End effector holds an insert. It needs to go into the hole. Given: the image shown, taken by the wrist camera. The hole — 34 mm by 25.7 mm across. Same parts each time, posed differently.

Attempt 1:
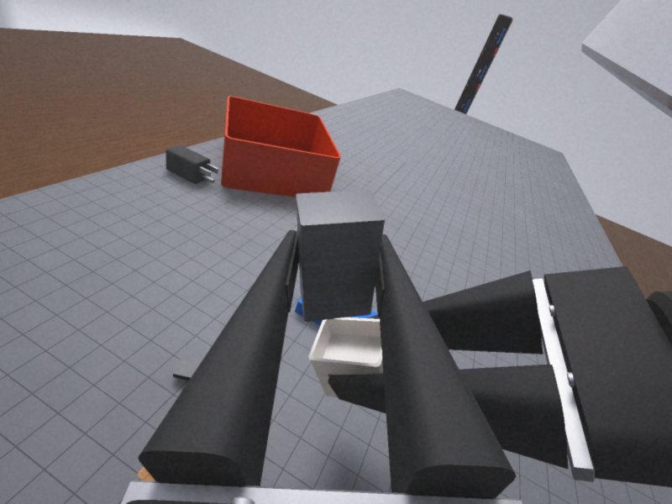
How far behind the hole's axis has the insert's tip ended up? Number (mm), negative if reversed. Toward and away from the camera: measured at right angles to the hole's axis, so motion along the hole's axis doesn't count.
5.1
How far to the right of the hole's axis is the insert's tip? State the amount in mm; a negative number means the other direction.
-1.2
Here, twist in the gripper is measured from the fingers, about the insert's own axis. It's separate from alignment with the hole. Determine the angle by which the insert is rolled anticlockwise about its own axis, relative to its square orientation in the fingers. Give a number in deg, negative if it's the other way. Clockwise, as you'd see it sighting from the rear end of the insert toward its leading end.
11
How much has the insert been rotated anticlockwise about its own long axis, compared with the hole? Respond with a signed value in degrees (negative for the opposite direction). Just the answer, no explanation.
26
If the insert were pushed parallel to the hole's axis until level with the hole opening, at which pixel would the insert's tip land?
x=344, y=332

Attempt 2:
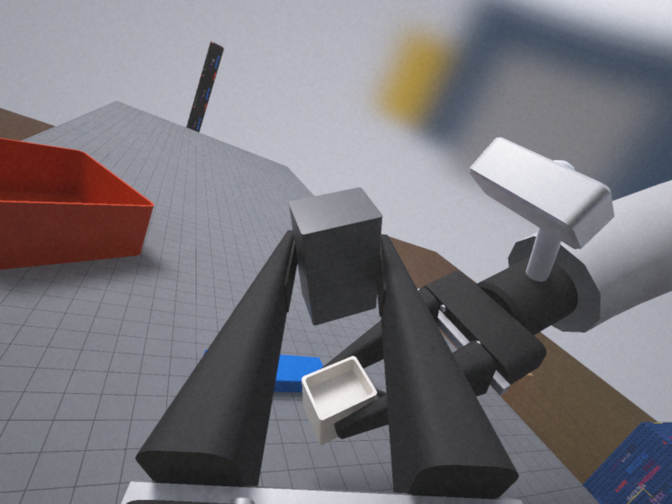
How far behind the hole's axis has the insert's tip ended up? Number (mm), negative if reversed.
6.5
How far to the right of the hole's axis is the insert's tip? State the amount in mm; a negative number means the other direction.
-3.4
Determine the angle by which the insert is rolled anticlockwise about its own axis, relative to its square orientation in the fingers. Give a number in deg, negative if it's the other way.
20
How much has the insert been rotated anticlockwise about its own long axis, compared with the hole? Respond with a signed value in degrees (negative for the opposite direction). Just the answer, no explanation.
-8
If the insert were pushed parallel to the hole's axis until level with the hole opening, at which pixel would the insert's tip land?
x=333, y=375

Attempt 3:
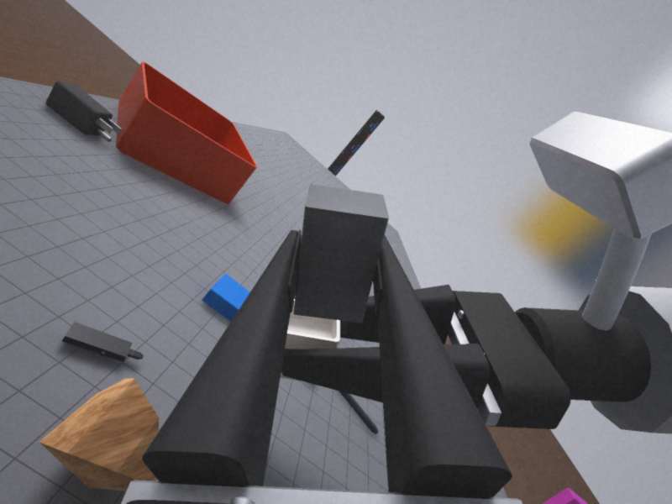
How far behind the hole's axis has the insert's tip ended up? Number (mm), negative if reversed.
-13.8
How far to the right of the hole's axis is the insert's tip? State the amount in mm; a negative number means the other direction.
9.3
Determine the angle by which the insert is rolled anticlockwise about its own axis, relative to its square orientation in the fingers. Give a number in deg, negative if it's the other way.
0
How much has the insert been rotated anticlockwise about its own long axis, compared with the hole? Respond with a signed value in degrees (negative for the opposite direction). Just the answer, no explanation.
0
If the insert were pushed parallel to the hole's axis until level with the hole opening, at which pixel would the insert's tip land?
x=319, y=339

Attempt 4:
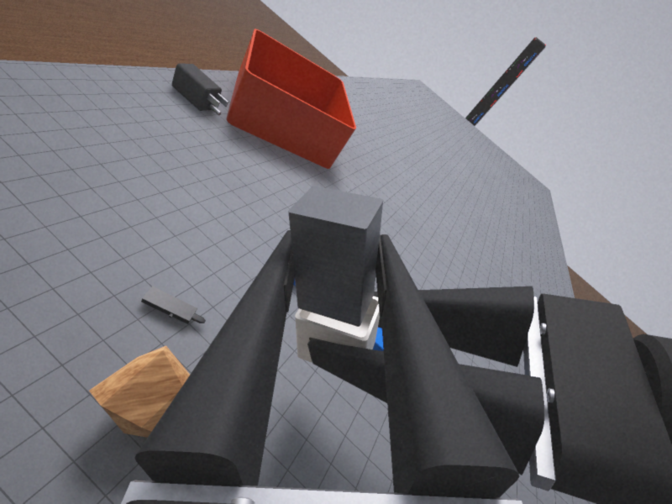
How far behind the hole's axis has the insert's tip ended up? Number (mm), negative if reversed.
-1.8
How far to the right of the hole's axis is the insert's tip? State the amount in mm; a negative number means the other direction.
-1.8
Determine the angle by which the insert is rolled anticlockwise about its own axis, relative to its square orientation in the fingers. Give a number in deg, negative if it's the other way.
-20
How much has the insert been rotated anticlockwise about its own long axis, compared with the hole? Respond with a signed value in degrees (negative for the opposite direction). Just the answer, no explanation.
-1
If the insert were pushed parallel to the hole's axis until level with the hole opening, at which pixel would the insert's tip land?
x=336, y=310
